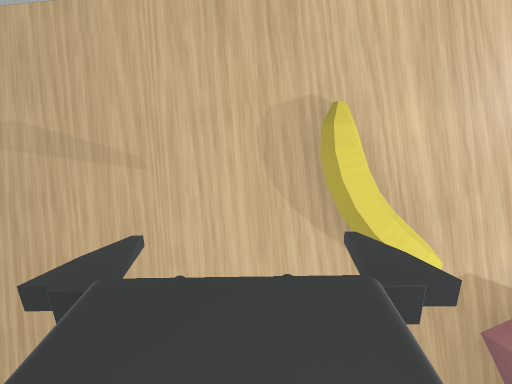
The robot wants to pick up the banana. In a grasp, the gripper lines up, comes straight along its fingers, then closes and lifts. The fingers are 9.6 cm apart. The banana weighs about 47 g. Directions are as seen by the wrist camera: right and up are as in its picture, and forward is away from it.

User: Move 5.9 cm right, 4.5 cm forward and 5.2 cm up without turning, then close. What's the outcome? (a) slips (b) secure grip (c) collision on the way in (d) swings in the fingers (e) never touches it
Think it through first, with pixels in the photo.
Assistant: Open fingertips: [264, 146] and [417, 142]
Their height above the table: 1.1 cm
Way in: clear.
The fingers overlap it by 1.5 cm from their tips.
Width at the pads: 2.6 cm
Once gripped, the pads press on it head-on.
Weight: about 47 g
Center of mass: [367, 198]
The pads can hold that.
Answer: b

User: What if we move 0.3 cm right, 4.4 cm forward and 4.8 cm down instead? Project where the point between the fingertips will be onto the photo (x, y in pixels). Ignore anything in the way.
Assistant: [250, 304]

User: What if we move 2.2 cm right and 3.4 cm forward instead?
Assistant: [282, 229]

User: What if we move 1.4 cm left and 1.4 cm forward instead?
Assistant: [216, 234]

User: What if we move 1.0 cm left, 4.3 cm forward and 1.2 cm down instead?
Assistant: [230, 247]

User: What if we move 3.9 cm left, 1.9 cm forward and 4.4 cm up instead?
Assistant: [171, 151]

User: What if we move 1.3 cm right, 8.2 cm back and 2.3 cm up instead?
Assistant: [288, 190]
